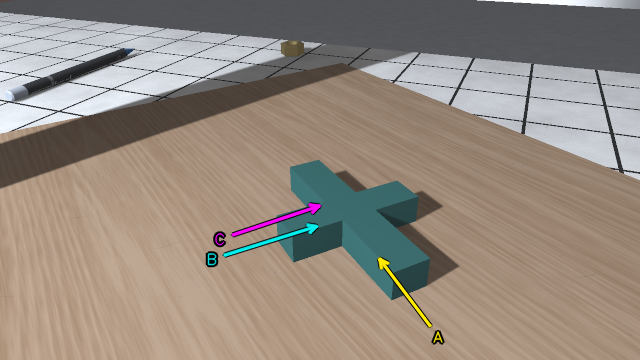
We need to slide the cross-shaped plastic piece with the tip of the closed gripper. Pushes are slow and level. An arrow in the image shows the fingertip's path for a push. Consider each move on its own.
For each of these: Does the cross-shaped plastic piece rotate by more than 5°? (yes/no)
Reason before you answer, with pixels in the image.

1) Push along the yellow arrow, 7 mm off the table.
Center of mass: [349, 218]
Path: [430, 325] to [379, 259]
Looking along the push, its line passes 1 mm left of the center of mass.
That leaves almost no lever to turn it.
Answer: no

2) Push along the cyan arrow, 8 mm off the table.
Center of mass: [349, 218]
Path: [224, 255] to [316, 226]
The line of the push goes through the center of mass.
That leaves almost no lever to turn it.
Answer: no
